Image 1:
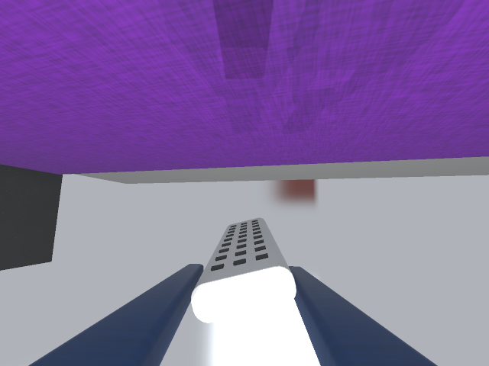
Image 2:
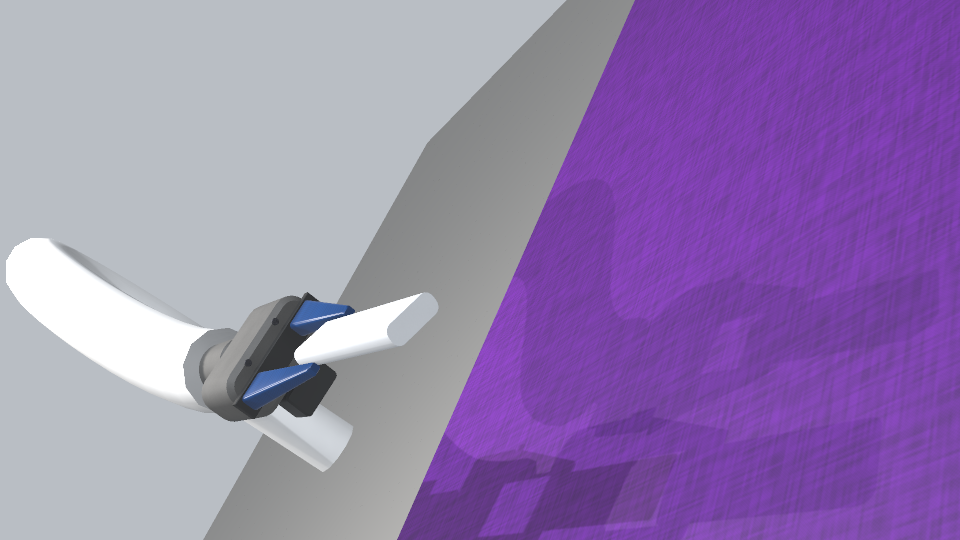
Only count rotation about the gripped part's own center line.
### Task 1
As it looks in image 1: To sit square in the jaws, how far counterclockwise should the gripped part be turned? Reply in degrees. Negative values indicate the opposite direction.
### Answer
-15
